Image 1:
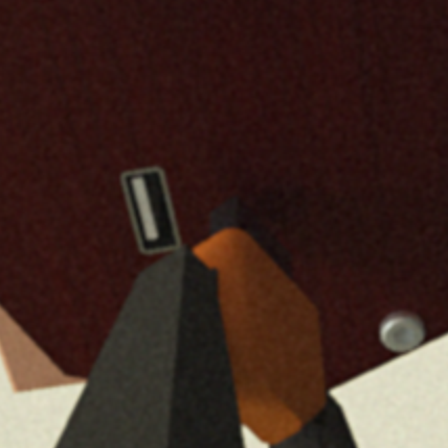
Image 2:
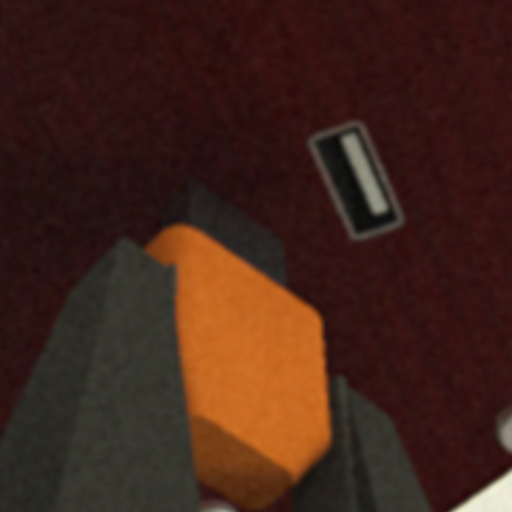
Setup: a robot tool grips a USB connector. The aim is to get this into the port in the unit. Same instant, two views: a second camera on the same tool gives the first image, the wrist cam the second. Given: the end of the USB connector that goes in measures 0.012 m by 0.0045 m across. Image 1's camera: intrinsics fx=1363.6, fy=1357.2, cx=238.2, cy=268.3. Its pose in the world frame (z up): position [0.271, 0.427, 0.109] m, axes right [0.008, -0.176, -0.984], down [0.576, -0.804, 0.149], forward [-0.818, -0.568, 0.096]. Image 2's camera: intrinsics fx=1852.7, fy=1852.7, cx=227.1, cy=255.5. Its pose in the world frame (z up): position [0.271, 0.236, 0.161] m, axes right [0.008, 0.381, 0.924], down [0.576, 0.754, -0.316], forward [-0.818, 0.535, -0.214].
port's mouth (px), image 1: (151, 211)
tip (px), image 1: (251, 232)
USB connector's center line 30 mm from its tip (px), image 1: (255, 379)
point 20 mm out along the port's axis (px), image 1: (143, 300)
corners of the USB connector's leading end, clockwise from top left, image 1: (209, 211), (237, 193), (292, 253), (265, 270)
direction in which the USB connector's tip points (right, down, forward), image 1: [-0.01, -0.58, 0.82]
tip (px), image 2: (223, 223)
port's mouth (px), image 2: (356, 181)
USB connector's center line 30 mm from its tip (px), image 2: (225, 425)
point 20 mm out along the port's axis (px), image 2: (371, 303)
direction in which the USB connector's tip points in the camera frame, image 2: [-0.01, -0.58, 0.82]
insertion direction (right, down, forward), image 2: [-0.01, -0.58, 0.82]
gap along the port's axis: 4.2 mm
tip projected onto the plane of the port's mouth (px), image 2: (223, 200)
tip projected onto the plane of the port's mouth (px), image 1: (251, 215)

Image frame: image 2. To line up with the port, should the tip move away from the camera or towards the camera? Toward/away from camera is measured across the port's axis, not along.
towards

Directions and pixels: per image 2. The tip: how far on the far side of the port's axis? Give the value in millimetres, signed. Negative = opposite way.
+1.1

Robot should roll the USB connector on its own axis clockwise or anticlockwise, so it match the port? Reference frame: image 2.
clockwise

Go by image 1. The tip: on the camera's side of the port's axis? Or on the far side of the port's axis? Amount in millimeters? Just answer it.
far side, 0.2 mm
